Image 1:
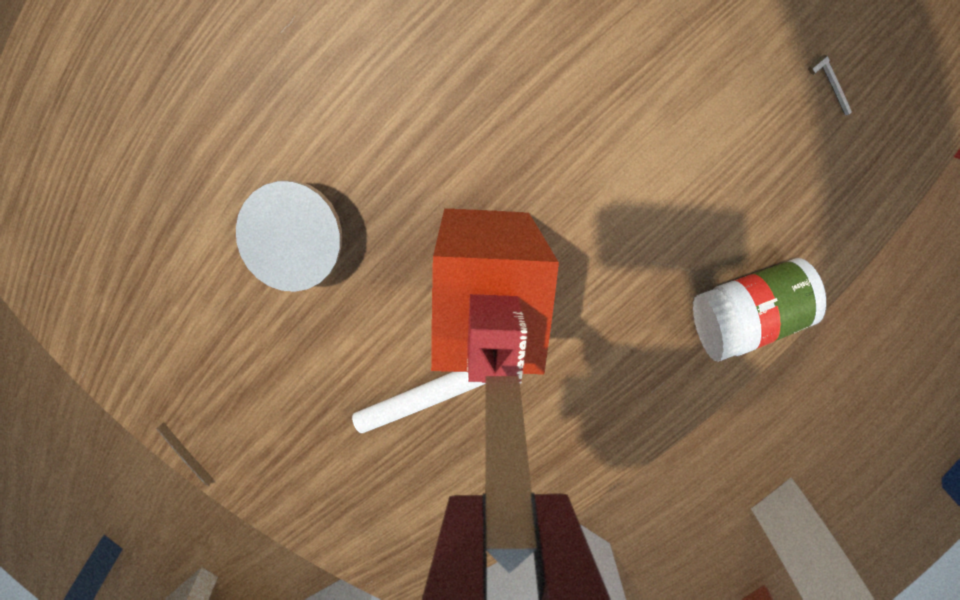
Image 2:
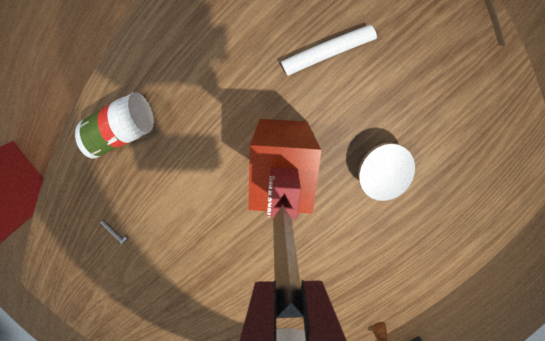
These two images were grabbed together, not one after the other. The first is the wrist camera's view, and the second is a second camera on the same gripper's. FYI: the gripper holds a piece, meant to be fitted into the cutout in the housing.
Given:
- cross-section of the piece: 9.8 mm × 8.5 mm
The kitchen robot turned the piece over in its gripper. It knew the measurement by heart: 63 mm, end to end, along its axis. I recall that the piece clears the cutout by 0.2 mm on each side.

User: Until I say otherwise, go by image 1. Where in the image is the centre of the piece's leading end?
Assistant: (502, 384)

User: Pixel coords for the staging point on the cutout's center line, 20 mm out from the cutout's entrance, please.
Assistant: (500, 392)

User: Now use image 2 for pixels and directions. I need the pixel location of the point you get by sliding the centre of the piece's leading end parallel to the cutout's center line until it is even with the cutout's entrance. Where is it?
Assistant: (282, 201)

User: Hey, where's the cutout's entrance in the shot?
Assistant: (283, 203)

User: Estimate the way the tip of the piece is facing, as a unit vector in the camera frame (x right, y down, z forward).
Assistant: [-0.01, -0.39, 0.92]

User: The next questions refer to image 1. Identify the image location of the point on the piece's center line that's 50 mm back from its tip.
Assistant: (508, 509)

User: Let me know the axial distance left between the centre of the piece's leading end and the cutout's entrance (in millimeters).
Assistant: 13.5 mm

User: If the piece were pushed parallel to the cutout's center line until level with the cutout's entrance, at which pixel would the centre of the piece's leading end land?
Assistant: (499, 361)

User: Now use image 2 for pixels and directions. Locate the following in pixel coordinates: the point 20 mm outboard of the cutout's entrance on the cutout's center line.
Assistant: (284, 222)

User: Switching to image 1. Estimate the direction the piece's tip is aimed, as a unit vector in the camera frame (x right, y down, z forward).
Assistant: [0.01, -0.38, 0.93]

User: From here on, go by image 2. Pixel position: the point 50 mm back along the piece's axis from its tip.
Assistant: (288, 285)

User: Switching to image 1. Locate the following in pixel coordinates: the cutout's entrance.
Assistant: (496, 358)

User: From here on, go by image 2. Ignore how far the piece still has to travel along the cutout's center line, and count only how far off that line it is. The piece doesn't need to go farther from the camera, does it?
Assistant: Yes, it does.

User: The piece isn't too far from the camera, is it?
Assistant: No, it isn't.

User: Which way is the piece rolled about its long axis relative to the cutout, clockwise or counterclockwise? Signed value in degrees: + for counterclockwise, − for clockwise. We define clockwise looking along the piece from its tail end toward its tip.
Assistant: 3

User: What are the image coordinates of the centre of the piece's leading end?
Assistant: (282, 213)

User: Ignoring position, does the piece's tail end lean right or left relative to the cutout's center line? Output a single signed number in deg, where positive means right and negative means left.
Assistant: 2

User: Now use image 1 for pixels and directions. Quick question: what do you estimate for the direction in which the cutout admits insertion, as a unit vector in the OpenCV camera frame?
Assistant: [-0.03, -0.38, 0.92]

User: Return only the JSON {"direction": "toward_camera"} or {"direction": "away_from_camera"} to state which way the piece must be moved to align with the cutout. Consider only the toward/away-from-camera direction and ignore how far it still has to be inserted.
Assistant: {"direction": "toward_camera"}

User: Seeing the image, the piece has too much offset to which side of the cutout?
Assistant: The right
